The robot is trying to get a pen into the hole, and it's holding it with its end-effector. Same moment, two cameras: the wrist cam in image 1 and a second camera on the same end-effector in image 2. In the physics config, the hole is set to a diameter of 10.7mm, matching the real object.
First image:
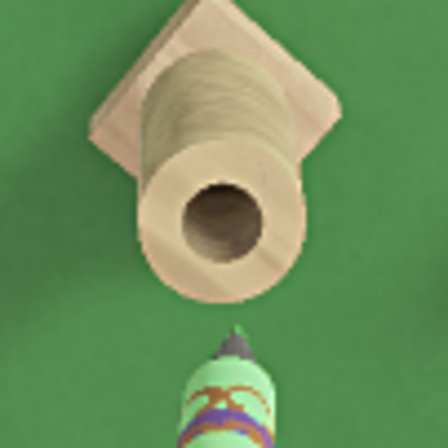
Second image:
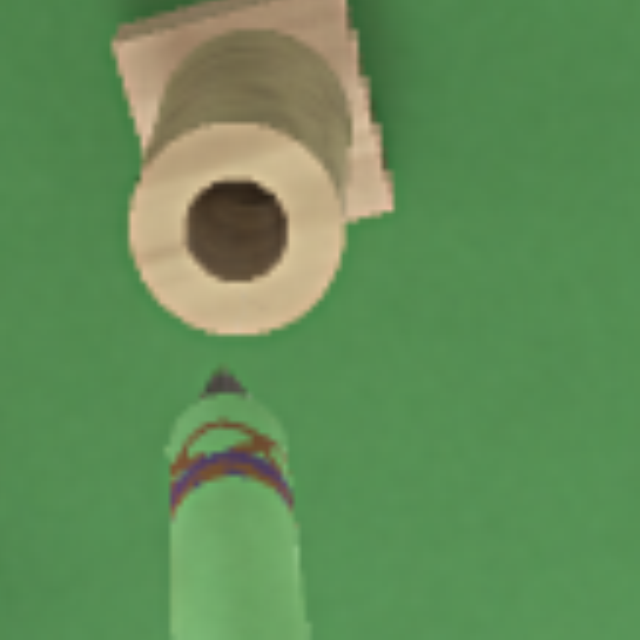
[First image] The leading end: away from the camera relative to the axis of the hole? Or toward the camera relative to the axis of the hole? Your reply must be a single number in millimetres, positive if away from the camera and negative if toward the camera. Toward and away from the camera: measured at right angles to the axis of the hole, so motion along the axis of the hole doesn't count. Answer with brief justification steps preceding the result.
The first image: leading end at (237, 329), hole at (222, 223)
The second image: leading end at (222, 370), hole at (236, 231)
Let g be the gap along the axis, d the offset away from the first image's camera, and s the offset to the right in the first image
s ≈ 0.8 mm
In the first image it looks 11.9 mm out along the axis: 0.37 g + 0.93 d = 11.9
In the second image it looks 12.1 mm out along the axis: 0.31 g - 0.3 d + 0.9 s = 12.1
Solving: g = 35.4 mm, d = -1.3 mm
Answer: -1.3
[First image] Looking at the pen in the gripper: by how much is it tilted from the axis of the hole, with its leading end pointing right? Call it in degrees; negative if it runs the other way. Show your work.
Leading end at (237, 329)
20 mm back along its center line: (230, 398)
If it were straight, that would be at (243, 407)
The difference has a component of 12.9 px left
At about 9.18 px/mm, that's 12.9 / 9.18 = 1.4 mm
Its rear end leans asin(1.4 / 20) = 4° that way, so its leading end points right
Answer: 4
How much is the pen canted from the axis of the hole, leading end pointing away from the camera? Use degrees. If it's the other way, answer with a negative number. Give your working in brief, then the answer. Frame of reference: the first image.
Leading end at (237, 329)
20 mm back along its center line: (230, 398)
If it were straight, that would be at (243, 407)
The difference has a component of 9.6 px toward the camera
At about 8.42 px/mm, that's 9.6 / 8.42 = 1.1 mm
Its rear end leans asin(1.1 / 20) = 3° that way, so its leading end points away from the camera
Answer: 3
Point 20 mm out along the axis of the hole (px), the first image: (227, 286)
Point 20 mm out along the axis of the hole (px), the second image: (224, 298)
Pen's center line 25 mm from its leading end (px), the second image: (228, 469)
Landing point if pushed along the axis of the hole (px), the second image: (243, 243)
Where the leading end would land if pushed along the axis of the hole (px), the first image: (227, 213)
